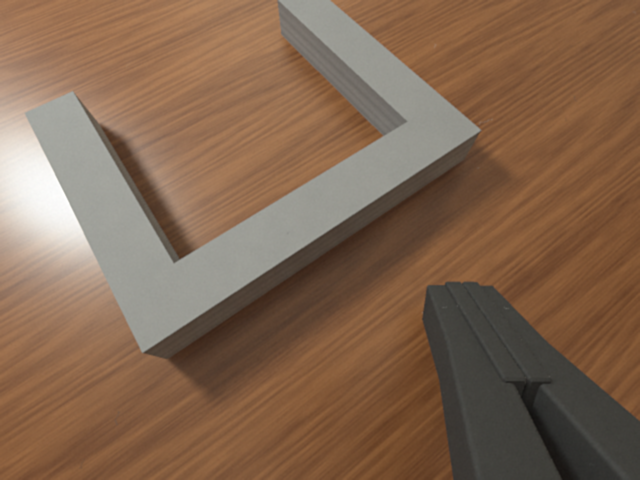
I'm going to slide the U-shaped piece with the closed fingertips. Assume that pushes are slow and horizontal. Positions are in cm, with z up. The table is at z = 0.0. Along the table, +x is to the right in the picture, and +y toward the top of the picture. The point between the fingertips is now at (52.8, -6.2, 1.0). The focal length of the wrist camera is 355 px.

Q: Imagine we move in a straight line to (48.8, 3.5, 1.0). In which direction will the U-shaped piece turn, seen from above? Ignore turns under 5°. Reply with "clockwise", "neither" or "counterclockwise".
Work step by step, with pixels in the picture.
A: The push goes from (457, 303) to (325, 76).
In the picture, it goes mostly up.
The center of mass is at (271, 159).
The push's line passes right of the center of mass.
Pushing up, right of the center of mass, turns it counterclockwise.
Answer: counterclockwise
